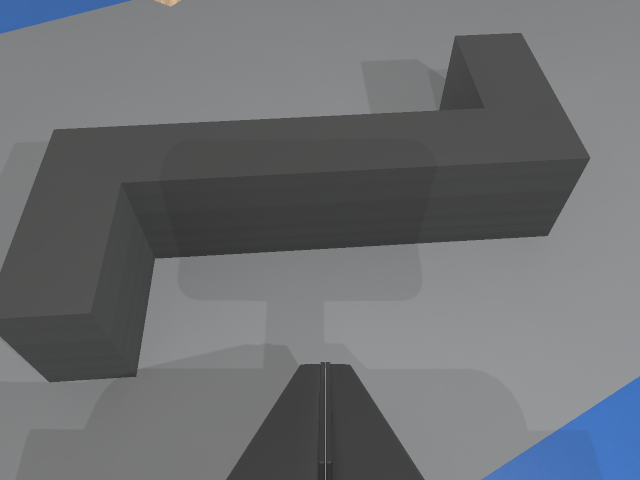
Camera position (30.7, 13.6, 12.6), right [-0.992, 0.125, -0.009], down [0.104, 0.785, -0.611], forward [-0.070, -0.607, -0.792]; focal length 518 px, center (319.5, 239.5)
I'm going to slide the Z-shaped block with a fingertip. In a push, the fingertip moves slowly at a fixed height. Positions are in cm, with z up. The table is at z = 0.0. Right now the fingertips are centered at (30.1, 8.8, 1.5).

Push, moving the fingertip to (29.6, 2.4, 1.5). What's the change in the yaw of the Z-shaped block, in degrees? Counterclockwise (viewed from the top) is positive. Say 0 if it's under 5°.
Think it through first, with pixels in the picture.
The push goes from (325, 372) to (315, 169).
In the picture, it goes mostly up.
The center of mass is at (314, 185).
The push's line passes through the center of mass.
Pushing up, through the center of mass, slides it with almost no turn.
Answer: 0

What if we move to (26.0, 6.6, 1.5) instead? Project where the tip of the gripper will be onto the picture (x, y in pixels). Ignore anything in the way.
(470, 270)

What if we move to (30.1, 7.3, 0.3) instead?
(317, 335)

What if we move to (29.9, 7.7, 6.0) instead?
(325, 201)

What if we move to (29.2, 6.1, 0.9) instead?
(344, 283)
